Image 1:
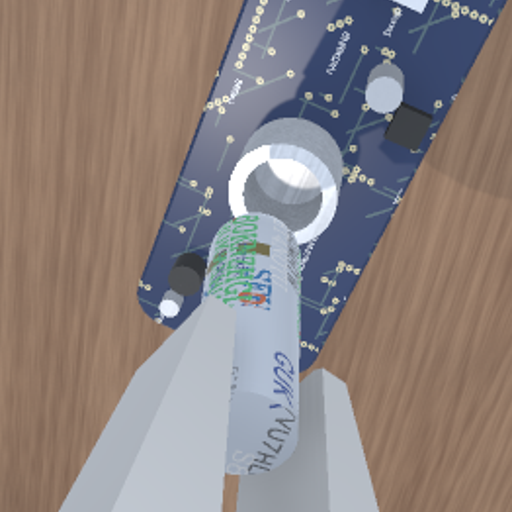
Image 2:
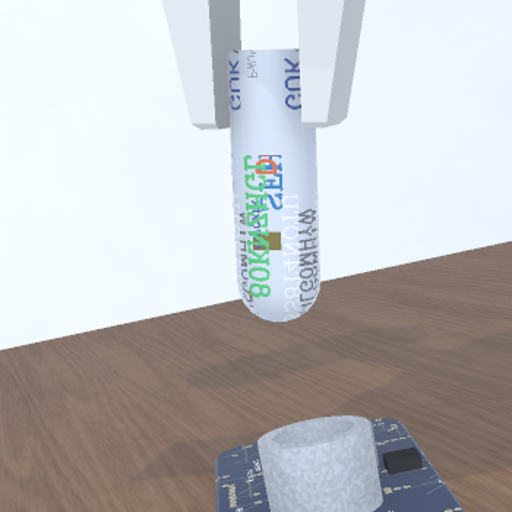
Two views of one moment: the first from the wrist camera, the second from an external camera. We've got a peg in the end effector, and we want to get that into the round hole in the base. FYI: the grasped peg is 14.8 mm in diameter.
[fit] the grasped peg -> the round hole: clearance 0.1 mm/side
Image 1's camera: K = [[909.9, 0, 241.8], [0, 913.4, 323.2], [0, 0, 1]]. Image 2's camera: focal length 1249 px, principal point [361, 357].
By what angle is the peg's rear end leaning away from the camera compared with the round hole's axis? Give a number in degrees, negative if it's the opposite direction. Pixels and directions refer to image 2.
-3

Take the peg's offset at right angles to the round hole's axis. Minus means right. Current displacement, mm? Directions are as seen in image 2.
2.1 mm

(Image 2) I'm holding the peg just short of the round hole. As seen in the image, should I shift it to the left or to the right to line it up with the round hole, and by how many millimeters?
To the right, 2.1 mm

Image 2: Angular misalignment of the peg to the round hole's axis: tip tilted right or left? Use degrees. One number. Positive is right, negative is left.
-8

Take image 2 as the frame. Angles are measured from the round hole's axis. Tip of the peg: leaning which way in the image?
Left

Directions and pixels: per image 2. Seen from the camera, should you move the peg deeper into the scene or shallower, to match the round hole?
Shallower

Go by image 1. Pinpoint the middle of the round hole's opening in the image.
[282, 196]

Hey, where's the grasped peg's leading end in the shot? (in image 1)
[256, 235]

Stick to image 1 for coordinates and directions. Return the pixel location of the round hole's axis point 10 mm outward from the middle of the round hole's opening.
[274, 219]

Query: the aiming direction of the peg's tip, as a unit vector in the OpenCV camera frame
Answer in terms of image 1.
[0.06, -0.61, 0.79]

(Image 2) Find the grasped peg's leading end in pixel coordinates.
[280, 320]

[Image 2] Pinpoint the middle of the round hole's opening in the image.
[313, 431]

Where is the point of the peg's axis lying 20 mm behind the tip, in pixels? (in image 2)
[276, 208]

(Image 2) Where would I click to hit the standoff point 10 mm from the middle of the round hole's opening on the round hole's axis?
[303, 378]

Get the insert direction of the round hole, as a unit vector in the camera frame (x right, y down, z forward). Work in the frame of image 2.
[0.17, 0.97, 0.18]

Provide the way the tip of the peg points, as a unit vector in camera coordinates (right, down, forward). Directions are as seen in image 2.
[0.02, 0.97, 0.23]

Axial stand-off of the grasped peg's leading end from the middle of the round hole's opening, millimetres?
20.8 mm

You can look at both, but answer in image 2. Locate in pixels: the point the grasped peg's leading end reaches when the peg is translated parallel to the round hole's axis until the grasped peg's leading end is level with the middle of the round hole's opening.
[301, 432]

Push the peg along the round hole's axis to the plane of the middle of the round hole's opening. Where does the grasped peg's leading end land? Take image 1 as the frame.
[274, 186]
